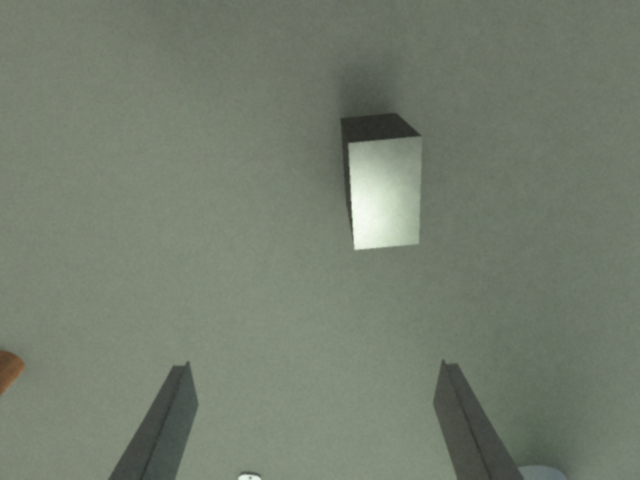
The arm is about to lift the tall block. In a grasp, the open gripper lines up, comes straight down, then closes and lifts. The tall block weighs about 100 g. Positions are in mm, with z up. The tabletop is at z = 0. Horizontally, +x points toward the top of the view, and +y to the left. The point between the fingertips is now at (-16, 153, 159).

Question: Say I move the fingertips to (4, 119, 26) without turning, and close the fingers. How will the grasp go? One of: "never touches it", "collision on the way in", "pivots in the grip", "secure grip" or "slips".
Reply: secure grip

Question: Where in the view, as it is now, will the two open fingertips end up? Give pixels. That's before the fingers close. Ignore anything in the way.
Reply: (315, 172) and (435, 172)

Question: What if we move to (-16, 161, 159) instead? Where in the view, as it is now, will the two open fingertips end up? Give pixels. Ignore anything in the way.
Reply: (167, 383) and (410, 382)

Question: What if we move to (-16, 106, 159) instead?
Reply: (359, 382) and (599, 380)

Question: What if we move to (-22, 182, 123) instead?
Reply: (145, 320) and (330, 319)

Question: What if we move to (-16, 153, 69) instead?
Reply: (245, 237) and (385, 237)
